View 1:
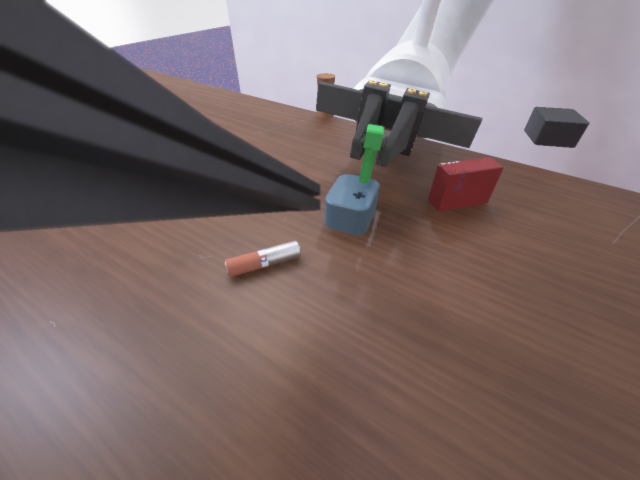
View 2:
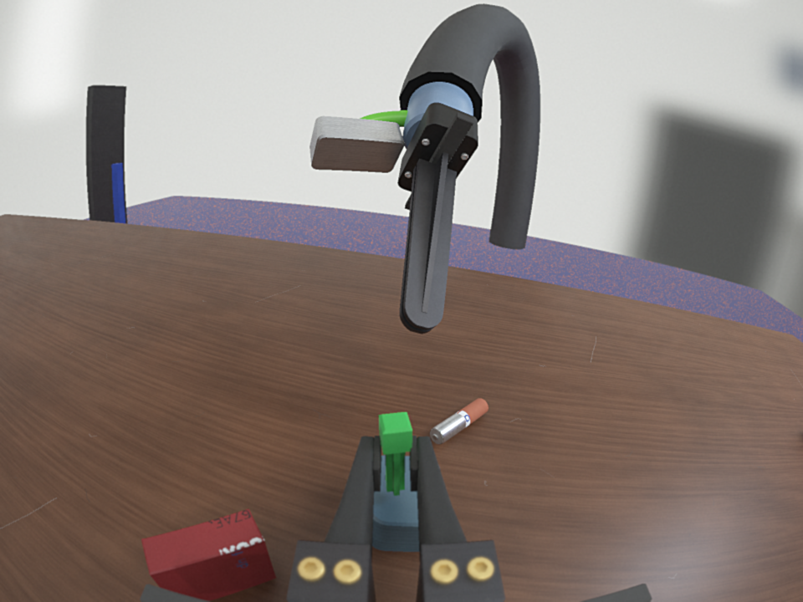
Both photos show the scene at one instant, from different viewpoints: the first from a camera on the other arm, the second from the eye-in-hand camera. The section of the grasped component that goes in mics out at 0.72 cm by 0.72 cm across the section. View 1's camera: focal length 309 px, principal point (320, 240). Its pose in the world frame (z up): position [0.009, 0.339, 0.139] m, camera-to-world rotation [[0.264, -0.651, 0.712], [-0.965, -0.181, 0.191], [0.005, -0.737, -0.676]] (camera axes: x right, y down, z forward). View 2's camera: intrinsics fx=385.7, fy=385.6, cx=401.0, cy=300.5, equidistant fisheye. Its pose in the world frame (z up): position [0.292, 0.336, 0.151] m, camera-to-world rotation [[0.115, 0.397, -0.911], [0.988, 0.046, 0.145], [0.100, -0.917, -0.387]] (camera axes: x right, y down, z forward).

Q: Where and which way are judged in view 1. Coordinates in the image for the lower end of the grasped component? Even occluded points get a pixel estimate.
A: (363, 181)

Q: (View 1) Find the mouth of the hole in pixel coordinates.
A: (358, 195)

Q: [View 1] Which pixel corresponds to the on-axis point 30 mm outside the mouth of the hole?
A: (363, 153)

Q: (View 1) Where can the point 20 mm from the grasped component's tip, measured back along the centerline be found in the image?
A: (369, 154)

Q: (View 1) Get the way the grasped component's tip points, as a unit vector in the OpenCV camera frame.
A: [-0.09, 0.72, 0.69]

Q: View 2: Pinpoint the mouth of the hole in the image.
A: (394, 478)

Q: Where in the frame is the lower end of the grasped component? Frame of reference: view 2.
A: (395, 488)

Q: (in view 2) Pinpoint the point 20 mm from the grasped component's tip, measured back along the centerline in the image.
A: (395, 455)

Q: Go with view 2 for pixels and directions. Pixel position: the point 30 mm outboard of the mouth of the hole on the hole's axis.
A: (401, 427)

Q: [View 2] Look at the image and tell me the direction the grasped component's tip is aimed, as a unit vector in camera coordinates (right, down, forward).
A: [-0.01, 0.92, 0.40]

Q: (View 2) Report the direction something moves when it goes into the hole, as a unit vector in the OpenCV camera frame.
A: [-0.10, 0.92, 0.39]

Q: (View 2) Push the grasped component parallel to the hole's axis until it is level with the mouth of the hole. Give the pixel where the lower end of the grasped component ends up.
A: (394, 496)

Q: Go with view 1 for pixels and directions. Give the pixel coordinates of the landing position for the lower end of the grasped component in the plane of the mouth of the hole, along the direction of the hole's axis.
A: (363, 187)

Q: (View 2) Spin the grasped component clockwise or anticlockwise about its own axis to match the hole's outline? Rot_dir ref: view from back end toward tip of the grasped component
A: Clockwise

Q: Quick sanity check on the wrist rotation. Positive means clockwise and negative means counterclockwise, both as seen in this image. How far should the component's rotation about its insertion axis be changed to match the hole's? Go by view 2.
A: 10°

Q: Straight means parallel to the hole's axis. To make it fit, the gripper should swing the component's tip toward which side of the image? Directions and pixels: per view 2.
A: Left

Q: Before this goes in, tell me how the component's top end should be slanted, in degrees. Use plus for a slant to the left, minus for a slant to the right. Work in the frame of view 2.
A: -5°

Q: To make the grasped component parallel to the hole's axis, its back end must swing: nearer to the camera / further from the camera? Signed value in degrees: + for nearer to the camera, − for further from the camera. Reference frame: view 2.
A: -1

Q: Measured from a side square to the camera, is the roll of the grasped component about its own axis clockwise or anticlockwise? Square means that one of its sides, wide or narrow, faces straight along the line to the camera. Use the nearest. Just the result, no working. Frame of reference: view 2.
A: Anticlockwise

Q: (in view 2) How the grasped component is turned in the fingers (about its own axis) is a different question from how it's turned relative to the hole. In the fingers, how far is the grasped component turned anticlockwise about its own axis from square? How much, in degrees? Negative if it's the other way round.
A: 10

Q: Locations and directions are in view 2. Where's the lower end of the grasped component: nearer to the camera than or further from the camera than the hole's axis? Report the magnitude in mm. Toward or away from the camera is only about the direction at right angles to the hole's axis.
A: 10 mm nearer

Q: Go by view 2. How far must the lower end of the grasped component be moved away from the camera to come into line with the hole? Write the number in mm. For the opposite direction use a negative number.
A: 10

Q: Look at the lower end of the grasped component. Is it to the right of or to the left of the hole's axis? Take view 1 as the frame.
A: Right

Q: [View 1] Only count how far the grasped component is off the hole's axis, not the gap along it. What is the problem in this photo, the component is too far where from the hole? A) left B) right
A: B
